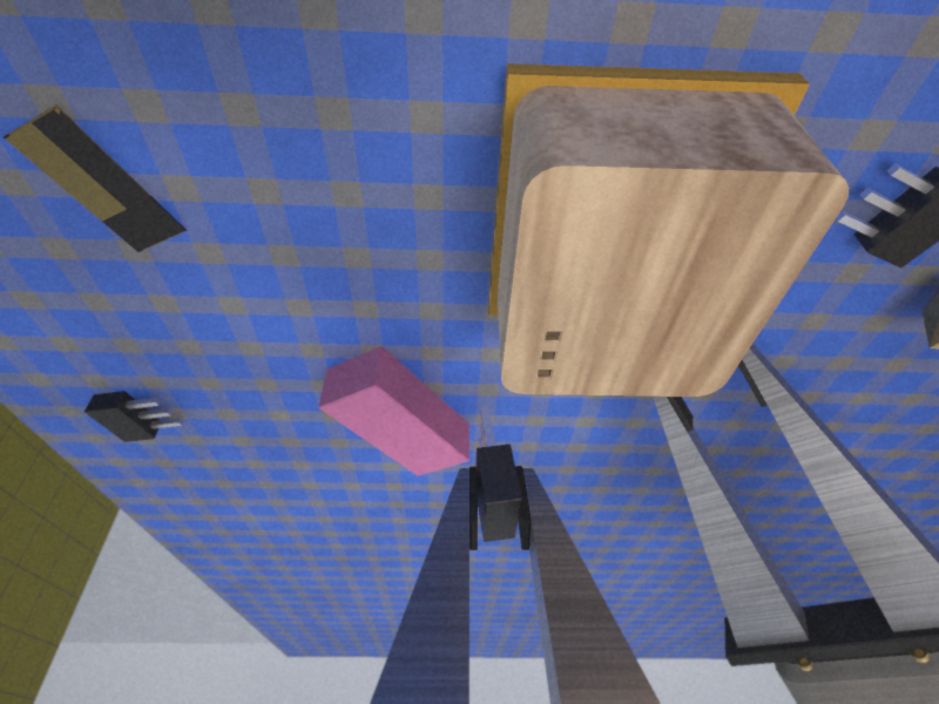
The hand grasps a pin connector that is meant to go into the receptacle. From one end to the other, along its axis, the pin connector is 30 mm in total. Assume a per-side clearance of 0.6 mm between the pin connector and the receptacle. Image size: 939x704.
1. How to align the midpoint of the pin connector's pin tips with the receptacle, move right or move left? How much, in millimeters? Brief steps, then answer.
Tip at (484, 425), receptacle at (548, 356)
Gap along the axis ≈ 8.9 mm
Pushed straight in, it lands at (483, 400)
Its miss has a component of 67.6 px left
Scale that way ≈ 3.46 px/mm
Offset = 67.6 / 3.46 = 19.5 mm
So: right, 19.5 mm
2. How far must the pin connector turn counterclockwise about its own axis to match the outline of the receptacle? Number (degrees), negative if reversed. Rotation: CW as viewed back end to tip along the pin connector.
-2
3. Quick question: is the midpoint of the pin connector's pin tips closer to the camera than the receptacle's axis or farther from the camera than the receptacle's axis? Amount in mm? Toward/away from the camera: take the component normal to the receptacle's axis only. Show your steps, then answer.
Tip at (484, 425), receptacle at (548, 356)
Gap along the axis ≈ 8.9 mm
Pushed straight in, it lands at (483, 400)
Its miss has a component of 39.6 px farther from the camera
Scale that way ≈ 2.09 px/mm
Offset = 39.6 / 2.09 = 18.9 mm
So: farther, 18.9 mm
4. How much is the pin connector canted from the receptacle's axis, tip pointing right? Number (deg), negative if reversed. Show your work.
Tip at (484, 425)
20 mm back along its center line: (495, 487)
If it were straight, that would be at (485, 488)
The difference has a component of 10.1 px right
At about 3.7 px/mm, that's 10.1 / 3.7 = 2.7 mm
Its back end leans asin(2.7 / 20) = 8° that way, so its tip points left
So: -8
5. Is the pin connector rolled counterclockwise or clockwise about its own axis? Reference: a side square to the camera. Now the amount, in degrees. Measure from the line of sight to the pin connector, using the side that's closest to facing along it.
clockwise, 7°
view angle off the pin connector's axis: 58°
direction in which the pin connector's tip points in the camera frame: [-0.14, -0.77, 0.63]
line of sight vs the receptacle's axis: 51°
